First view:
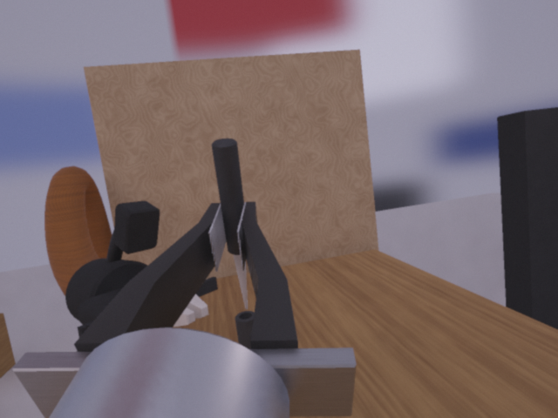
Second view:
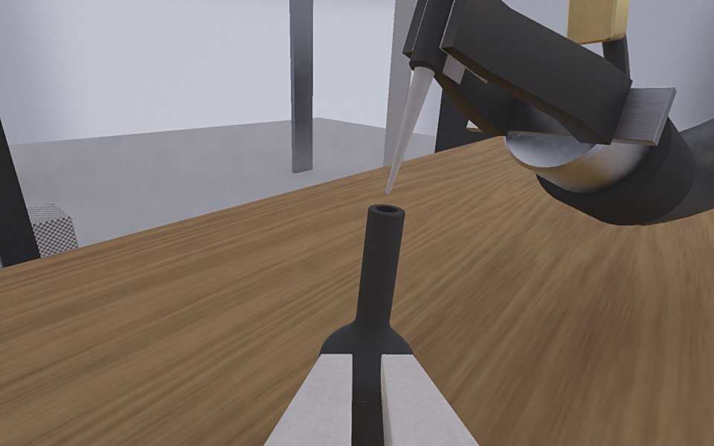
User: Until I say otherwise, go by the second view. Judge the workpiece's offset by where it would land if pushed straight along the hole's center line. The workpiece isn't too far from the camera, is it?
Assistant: Yes, it is.
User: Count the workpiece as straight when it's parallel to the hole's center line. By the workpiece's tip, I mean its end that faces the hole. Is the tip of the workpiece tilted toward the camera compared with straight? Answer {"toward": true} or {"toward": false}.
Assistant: {"toward": true}
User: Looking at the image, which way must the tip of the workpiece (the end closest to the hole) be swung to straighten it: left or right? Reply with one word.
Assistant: right
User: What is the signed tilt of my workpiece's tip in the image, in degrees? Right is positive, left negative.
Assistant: -10°
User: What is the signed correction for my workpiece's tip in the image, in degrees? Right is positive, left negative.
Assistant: 10°
